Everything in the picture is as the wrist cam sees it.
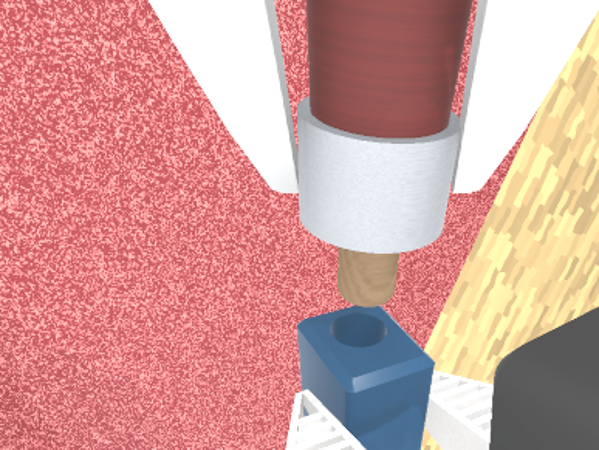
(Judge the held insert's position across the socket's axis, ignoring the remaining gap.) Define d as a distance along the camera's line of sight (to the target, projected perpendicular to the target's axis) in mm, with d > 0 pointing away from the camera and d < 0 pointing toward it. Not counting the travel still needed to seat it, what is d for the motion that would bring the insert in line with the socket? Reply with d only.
-1.4
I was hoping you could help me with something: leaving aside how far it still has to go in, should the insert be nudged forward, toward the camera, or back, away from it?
forward
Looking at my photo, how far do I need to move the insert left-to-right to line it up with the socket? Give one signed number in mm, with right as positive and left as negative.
-1.5 mm
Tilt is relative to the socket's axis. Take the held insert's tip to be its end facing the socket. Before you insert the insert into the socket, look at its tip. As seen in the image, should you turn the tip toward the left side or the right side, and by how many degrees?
The right side, 2.1 degrees
